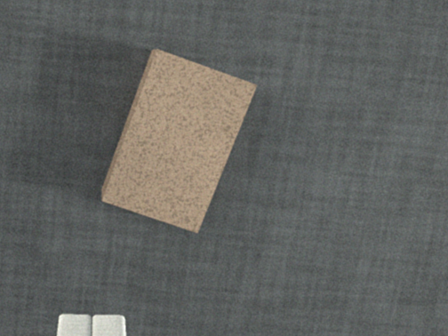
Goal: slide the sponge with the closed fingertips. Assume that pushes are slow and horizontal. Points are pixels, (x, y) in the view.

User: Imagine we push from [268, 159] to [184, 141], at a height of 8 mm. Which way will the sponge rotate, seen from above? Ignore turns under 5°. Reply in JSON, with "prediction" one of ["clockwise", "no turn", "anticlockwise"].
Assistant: {"prediction": "no turn"}
